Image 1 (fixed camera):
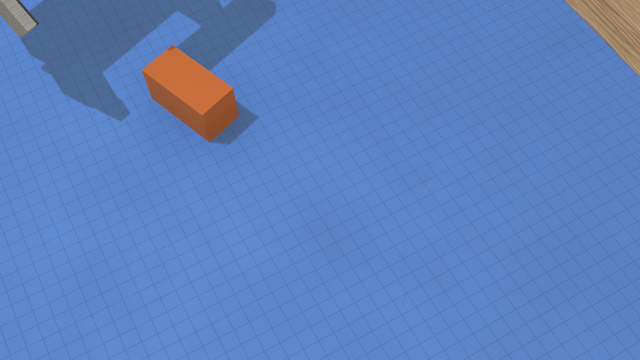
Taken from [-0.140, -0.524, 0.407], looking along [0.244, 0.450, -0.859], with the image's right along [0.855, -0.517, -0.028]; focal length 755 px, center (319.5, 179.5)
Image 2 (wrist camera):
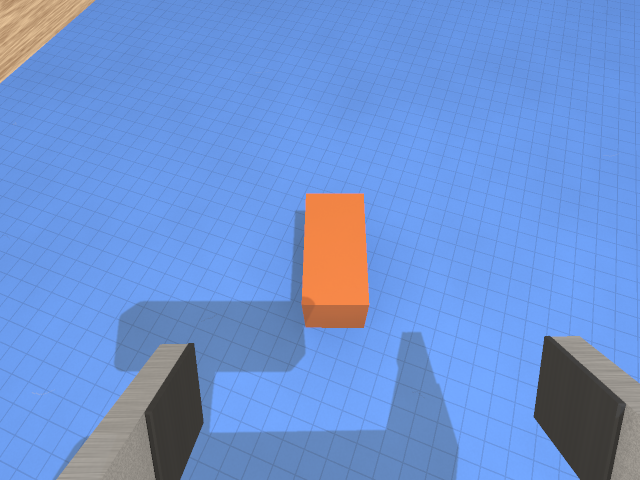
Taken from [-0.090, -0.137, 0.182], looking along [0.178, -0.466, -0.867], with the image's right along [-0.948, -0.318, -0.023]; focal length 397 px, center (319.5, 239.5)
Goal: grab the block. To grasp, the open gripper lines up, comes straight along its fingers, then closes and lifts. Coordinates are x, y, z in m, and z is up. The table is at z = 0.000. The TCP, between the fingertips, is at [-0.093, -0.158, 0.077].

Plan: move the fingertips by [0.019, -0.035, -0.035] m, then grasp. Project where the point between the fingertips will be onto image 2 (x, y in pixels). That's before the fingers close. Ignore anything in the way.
[335, 289]

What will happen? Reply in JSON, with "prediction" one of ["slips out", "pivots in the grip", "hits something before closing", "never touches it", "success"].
{"prediction": "never touches it"}

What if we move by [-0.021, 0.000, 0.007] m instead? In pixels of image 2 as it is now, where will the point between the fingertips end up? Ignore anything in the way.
[458, 404]

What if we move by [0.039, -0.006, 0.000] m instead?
[238, 312]
